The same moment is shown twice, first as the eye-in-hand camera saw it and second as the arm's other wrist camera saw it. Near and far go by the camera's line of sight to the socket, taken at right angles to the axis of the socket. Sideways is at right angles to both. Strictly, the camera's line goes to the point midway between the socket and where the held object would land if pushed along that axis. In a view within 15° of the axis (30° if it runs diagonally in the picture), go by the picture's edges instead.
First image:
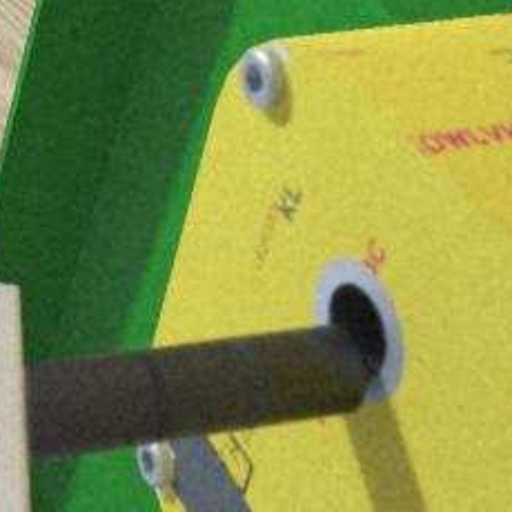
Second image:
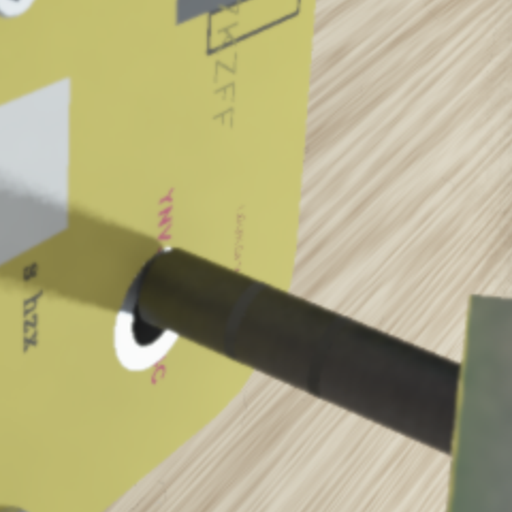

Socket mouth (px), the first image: (357,329)
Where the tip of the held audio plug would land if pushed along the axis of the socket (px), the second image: (151,279)
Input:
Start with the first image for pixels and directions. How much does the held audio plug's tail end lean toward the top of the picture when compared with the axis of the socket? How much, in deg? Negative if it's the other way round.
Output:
1.8
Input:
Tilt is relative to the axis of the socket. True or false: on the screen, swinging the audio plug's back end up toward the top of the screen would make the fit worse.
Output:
True
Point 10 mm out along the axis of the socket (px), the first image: (234,351)
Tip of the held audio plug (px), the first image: (349,367)
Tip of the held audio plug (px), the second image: (154,280)
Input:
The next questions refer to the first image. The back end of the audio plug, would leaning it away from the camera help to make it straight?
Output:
Yes
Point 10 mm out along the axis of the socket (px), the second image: (258,348)
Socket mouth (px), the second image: (156,307)
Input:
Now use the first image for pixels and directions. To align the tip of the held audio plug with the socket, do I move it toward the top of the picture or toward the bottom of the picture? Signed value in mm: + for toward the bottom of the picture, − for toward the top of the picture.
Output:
-2
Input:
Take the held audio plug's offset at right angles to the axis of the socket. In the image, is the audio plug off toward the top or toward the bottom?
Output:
Bottom
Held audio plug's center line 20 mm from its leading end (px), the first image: (100,403)
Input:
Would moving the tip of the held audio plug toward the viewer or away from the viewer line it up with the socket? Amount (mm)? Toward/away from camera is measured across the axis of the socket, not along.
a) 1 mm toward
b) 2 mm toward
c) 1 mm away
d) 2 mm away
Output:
b
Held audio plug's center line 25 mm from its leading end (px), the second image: (429,398)
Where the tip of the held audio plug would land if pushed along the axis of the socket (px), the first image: (352,366)
